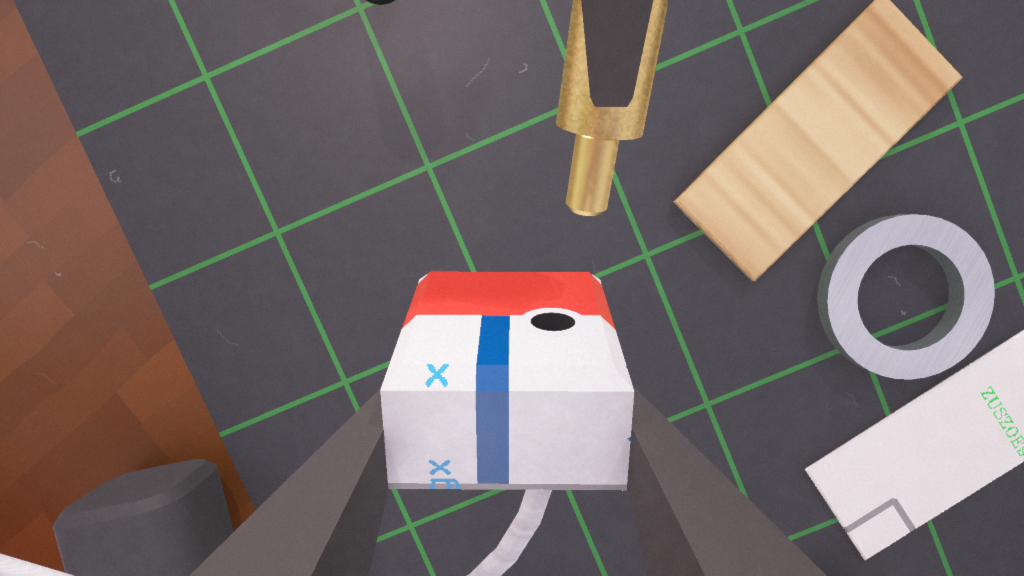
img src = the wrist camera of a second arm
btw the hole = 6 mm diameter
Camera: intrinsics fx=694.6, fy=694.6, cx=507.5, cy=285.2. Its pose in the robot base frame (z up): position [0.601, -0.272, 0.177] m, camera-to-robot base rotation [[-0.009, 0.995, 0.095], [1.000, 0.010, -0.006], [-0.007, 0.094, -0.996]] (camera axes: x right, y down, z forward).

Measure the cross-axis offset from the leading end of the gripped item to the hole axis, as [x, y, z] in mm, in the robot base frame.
[1.6, -4.3, 5.4]
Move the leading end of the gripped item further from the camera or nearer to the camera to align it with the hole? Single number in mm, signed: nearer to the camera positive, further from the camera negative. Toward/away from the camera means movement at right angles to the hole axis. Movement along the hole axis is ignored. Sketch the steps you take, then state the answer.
Tip at (585, 211), hole at (552, 321)
Gap along the axis ≈ 13.6 mm
Pushed straight in, it lands at (581, 304)
Its miss has a component of 17.9 px further from the camera
Scale that way ≈ 3.01 px/mm
Offset = 17.9 / 3.01 = 5.9 mm
Final answer: 5.9
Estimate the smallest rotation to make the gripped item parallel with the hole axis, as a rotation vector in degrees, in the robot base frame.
[2, -3, 6]
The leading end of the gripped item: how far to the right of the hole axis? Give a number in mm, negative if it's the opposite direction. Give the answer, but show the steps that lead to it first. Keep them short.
Tip at (585, 211), hole at (552, 321)
Gap along the axis ≈ 13.6 mm
Pushed straight in, it lands at (581, 304)
Its miss has a component of 28.0 px to the right
Scale that way ≈ 7.37 px/mm
Offset = 28.0 / 7.37 = 3.8 mm
Final answer: 3.8
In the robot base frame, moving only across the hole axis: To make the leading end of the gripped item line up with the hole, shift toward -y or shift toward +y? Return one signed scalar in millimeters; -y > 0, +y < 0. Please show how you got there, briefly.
Move to the right ≈ -3.8 mm, along [0.02, 1.00, 0.08]
Move further from the camera ≈ -5.9 mm, along [-0.28, 0.08, -0.95]
y: -3.8 × 1.0 + -5.9 × 0.08 = -4.3 mm
Final answer: 4.3
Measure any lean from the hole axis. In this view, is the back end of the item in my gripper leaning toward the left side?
No
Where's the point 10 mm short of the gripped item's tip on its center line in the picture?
(597, 136)
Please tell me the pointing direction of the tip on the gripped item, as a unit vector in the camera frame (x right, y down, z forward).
[-0.11, 0.90, 0.43]
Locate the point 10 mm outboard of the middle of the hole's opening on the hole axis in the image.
(554, 250)
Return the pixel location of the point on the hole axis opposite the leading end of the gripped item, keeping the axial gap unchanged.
(555, 223)
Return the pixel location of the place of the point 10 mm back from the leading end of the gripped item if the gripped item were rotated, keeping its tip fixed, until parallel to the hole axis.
(588, 134)
